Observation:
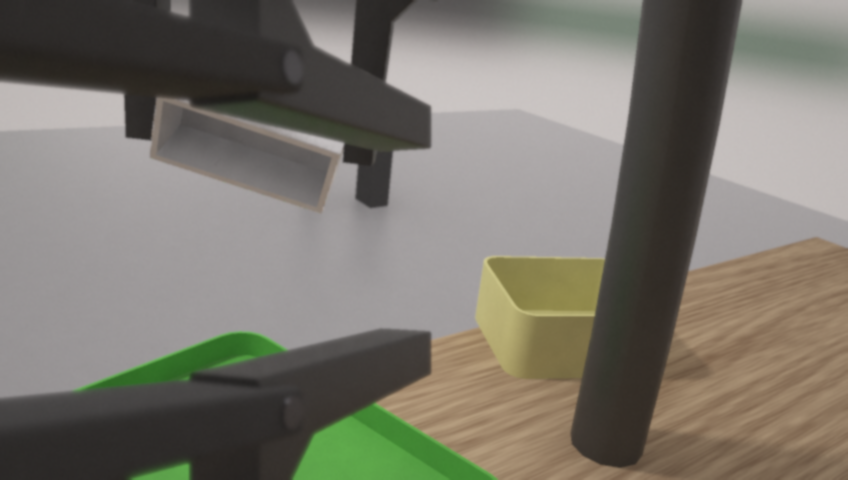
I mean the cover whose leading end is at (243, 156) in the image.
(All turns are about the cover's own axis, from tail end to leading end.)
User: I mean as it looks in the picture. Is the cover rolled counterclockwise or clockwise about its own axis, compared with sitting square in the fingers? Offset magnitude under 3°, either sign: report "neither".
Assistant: clockwise
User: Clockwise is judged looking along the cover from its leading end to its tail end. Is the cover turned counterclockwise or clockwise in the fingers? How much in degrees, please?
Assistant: 13° clockwise
